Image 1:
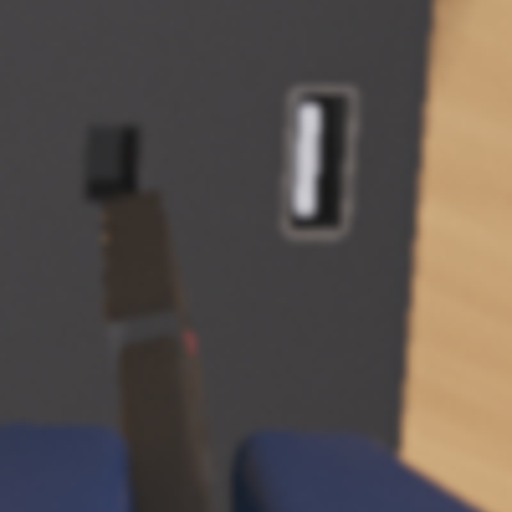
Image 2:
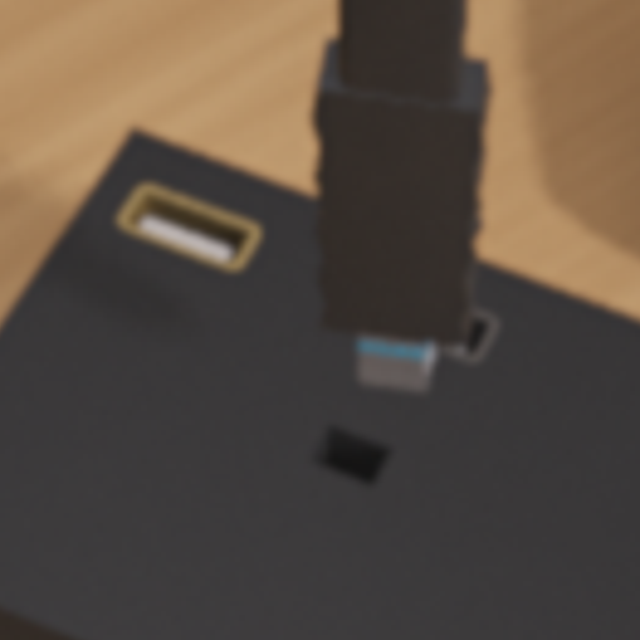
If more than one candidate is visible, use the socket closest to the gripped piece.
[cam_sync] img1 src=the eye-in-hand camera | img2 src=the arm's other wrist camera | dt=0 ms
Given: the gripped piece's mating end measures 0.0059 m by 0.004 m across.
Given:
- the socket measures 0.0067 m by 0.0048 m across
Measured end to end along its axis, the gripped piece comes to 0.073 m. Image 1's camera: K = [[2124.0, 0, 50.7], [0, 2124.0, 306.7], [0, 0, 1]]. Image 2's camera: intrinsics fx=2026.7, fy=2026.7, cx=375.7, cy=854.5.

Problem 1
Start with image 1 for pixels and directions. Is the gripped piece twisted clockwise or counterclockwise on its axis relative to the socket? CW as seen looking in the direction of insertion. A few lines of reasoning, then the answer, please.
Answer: Across its leading end, its midline runs from [120, 249] to [168, 239]
Matched to the socket, that would run from [120, 243] to [169, 244]
So it's rolled about 14° counterclockwise
Answer: Counterclockwise
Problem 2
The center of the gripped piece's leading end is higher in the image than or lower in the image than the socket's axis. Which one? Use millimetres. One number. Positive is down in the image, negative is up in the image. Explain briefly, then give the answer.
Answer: Leading end at [144, 244], socket at [112, 163]
Gap along the axis ≈ 14.5 mm
Pushed straight in, it lands at [113, 203]
Its miss has a component of 40.1 px down in the image
Scale that way ≈ 11.2 px/mm
Offset = 40.1 / 11.2 = 3.6 mm
Answer: 3.6
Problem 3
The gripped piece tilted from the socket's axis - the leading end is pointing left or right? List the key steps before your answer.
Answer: Leading end at [144, 244]
50 mm back along its center line: [166, 458]
If it were straight, that would be at [305, 453]
The difference has a component of 136.6 px left
At about 16.72 px/mm, that's 136.6 / 16.72 = 8.2 mm
Its tail end leans asin(8.2 / 50) = 9° that way, so its leading end points right
Answer: Right
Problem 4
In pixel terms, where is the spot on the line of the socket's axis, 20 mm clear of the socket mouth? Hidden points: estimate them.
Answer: [156, 217]
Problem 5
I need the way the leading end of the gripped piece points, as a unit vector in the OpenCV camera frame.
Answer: [0.02, -0.28, 0.96]
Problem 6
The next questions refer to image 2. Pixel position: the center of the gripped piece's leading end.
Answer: [396, 368]
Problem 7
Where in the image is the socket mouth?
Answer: [350, 455]
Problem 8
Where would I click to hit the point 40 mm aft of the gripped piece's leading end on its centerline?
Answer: [401, 73]
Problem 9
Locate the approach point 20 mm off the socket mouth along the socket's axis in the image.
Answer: [362, 315]
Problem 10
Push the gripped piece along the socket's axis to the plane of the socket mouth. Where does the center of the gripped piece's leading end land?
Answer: [386, 467]
